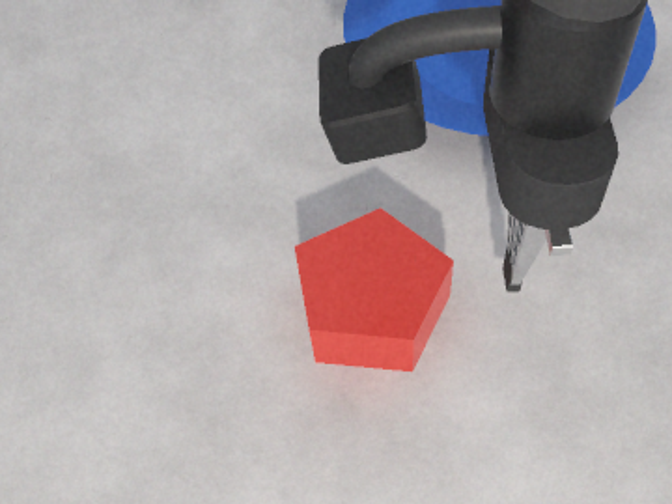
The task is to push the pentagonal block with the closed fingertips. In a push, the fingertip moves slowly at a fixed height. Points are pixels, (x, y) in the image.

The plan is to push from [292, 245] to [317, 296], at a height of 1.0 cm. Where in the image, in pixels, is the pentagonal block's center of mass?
[371, 293]

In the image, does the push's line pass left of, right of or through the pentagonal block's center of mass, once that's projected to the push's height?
Left of it

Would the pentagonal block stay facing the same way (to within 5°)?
No.
